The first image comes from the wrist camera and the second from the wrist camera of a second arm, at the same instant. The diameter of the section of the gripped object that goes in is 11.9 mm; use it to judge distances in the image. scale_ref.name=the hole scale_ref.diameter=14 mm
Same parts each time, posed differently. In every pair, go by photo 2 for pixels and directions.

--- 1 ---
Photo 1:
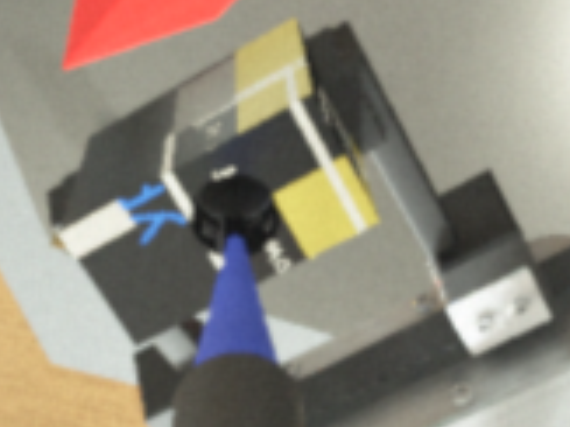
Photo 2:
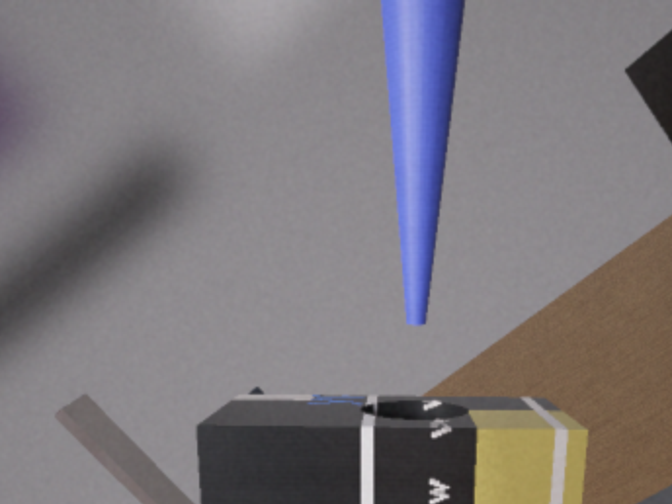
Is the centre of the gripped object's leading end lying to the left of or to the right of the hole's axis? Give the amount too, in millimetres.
0.0 mm
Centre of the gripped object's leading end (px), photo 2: (416, 324)

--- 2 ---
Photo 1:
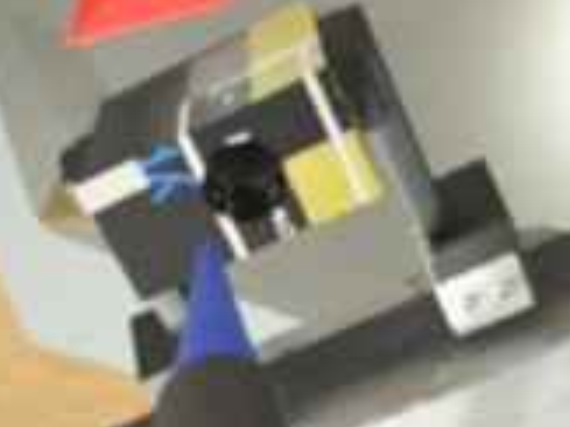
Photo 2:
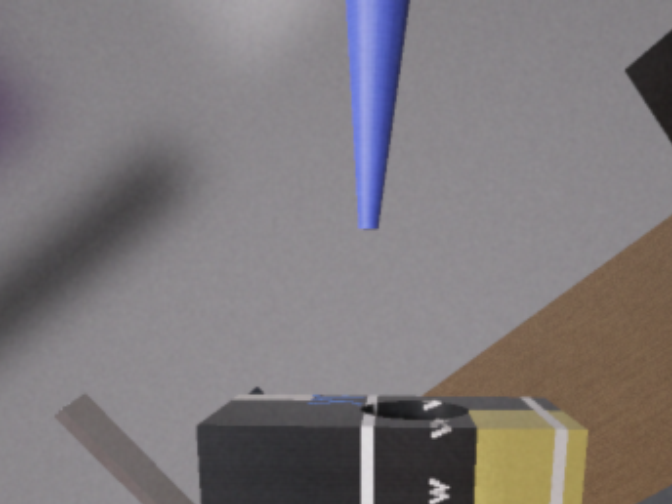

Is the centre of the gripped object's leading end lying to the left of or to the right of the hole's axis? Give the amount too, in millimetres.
6.0 mm left
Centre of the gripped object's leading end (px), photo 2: (368, 228)

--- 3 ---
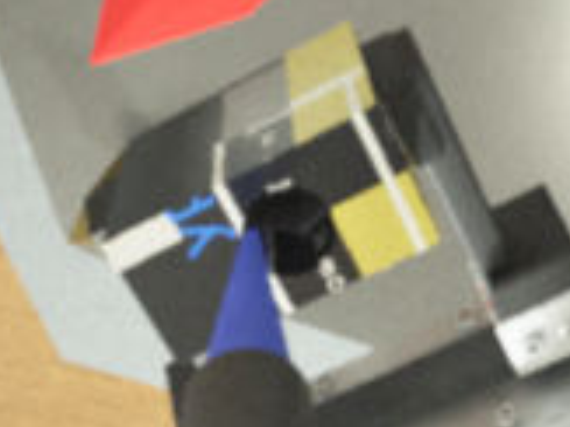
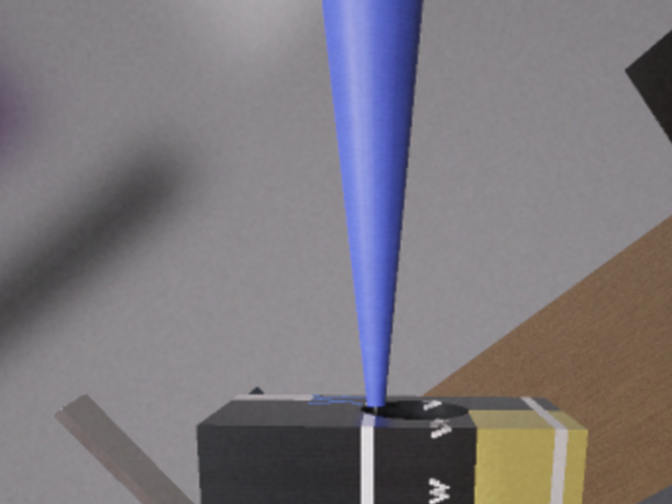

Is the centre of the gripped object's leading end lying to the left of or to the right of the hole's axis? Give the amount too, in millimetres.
5.0 mm left
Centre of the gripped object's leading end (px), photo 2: (376, 405)
